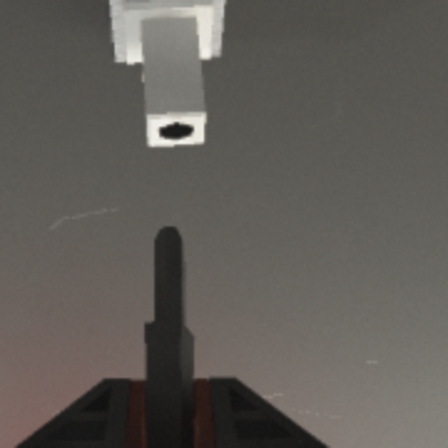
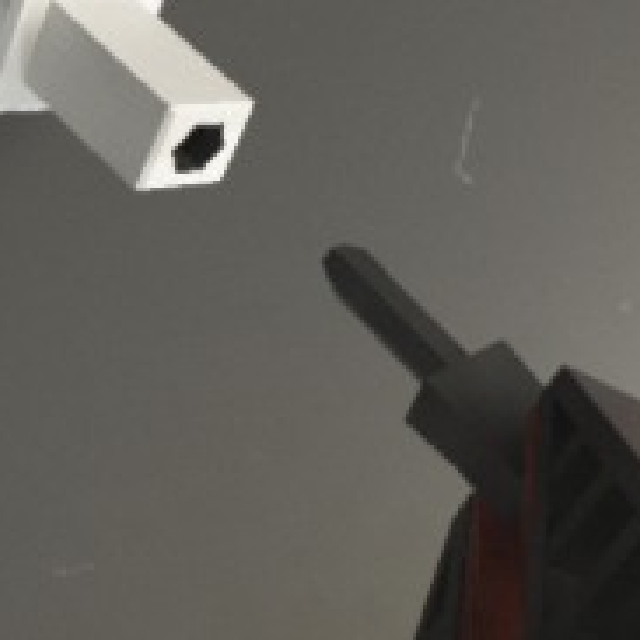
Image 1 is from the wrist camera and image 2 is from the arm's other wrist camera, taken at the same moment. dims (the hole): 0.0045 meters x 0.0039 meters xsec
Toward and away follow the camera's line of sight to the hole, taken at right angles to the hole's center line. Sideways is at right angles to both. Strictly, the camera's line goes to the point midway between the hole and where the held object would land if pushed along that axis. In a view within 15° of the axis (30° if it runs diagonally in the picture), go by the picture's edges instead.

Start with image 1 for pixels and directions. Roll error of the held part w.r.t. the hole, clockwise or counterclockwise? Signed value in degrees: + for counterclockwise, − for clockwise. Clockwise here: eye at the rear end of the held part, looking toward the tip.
+13

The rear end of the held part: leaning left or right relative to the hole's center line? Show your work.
Tip at [169, 229]
20 mm back along its center line: [170, 388]
If it were straight, that would be at [181, 388]
The difference has a component of 10.6 px left
At about 8.57 px/mm, that's 10.6 / 8.57 = 1.2 mm
Its rear end leans asin(1.2 / 20) = 3° that way, so its tip points right
Final answer: Left

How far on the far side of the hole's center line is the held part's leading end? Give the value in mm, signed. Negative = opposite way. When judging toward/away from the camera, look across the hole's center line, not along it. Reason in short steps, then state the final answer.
Image 1: tip at [169, 229], hole at [176, 131]
Image 2: tip at [334, 255], hole at [198, 148]
Let g be the gap along the axis, d the offset away from image 1's camera, and s the offset to the right in image 1
s ≈ -1.7 mm
In image 1 it looks 11.9 mm out along the axis: 0.88 g + 0.47 d = 11.9
In image 2 it looks -0.9 mm across the axis (down is positive): -0.59 d - 0.81 s = -0.9
Solving: g = 11.5 mm, d = 3.9 mm
Final answer: +3.9

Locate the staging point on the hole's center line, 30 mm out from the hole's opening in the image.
[194, 367]

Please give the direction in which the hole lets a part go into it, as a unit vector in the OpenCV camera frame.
[-0.07, -0.94, 0.34]

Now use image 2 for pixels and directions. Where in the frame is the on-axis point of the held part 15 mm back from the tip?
[474, 399]

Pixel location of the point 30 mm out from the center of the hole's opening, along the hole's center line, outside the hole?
[494, 420]

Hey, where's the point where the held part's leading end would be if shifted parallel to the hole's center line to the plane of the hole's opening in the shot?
[232, 163]

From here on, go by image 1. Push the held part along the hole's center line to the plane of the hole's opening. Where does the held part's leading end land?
[163, 147]
